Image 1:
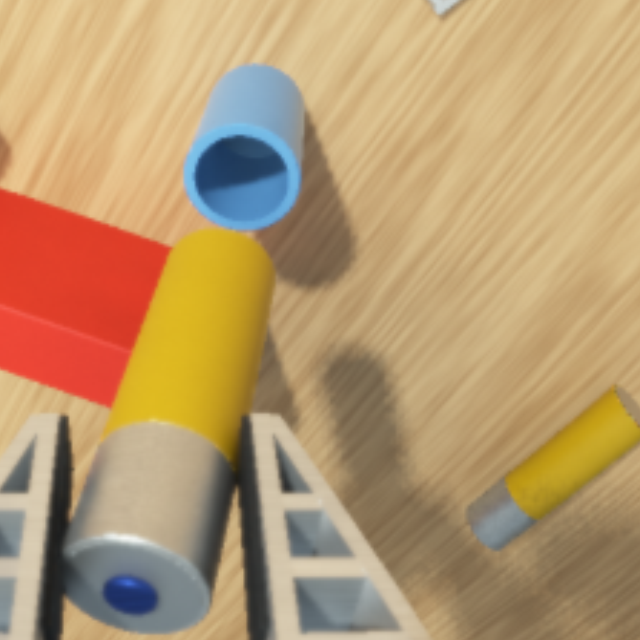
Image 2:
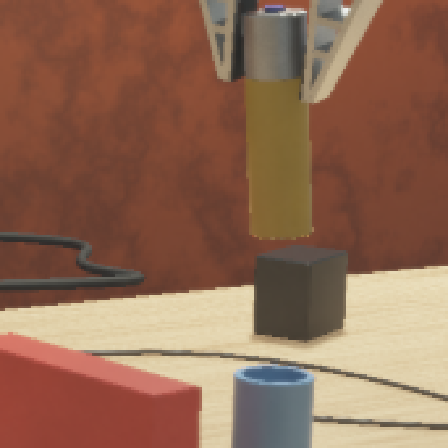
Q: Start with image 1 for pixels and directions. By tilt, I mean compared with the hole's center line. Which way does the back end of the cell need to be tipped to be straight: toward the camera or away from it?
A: The back end needs to be tipped toward the camera.
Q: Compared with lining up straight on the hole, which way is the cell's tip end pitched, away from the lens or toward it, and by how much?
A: Toward the lens, 5°
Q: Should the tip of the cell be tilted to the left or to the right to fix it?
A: The tip should be tilted to the left.
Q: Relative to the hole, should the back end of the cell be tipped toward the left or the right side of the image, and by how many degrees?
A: Toward the right side, 2 degrees
